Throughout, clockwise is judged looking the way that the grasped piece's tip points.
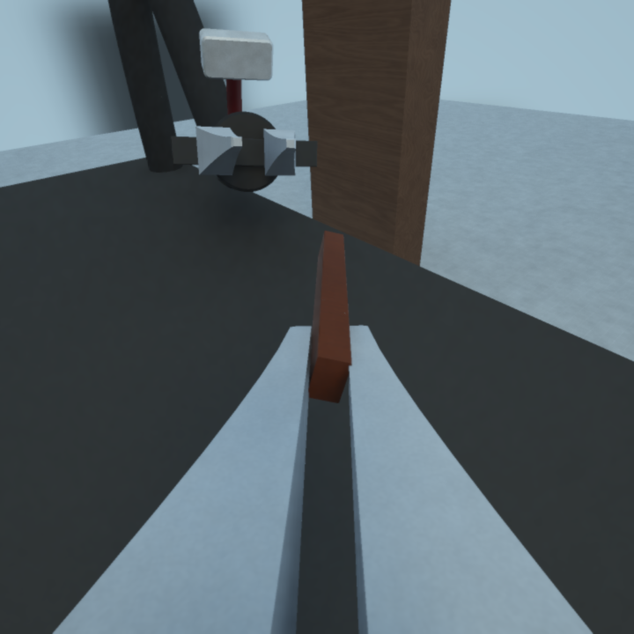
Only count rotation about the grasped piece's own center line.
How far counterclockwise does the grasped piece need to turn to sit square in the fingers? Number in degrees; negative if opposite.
15
